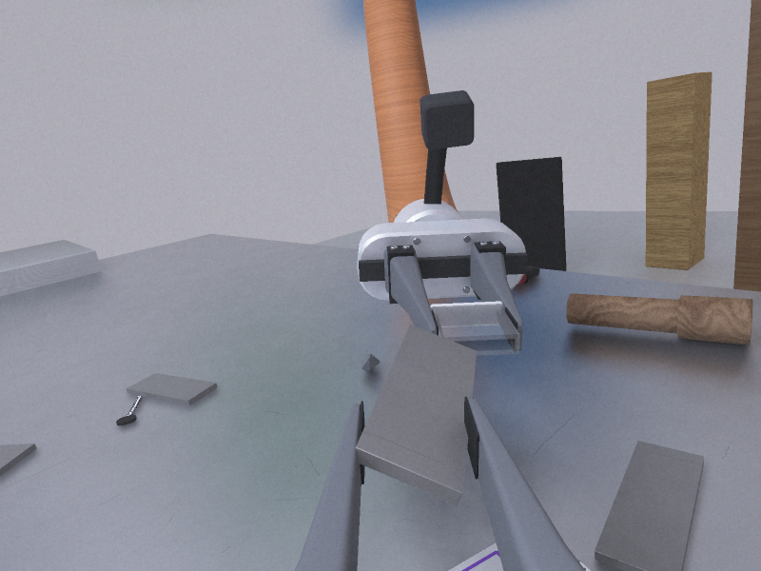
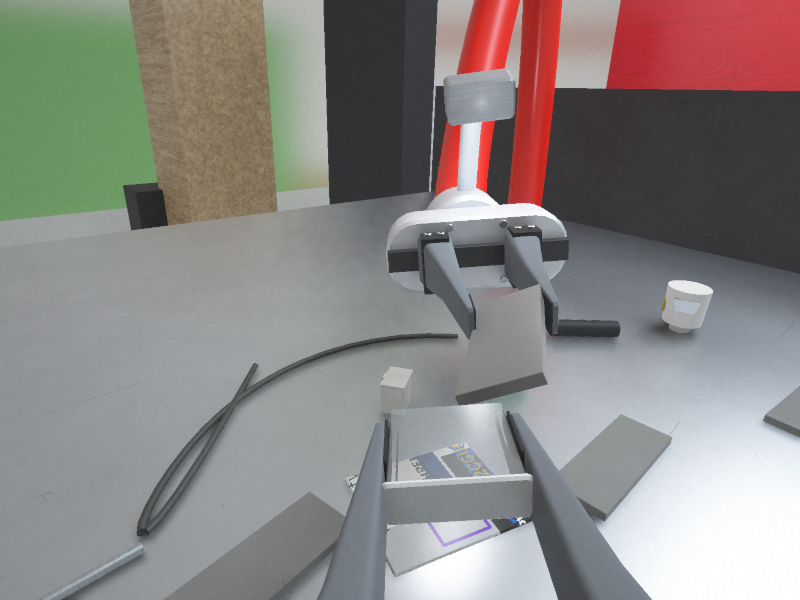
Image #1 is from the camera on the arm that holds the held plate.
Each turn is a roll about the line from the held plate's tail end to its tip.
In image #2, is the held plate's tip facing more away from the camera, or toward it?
toward

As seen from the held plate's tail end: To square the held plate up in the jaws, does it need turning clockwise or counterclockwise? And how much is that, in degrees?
counterclockwise, 21°

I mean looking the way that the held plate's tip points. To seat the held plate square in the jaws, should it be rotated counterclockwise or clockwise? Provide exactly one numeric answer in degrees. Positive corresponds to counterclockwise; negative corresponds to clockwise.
+21

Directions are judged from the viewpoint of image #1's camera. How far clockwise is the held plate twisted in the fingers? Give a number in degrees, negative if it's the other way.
+21
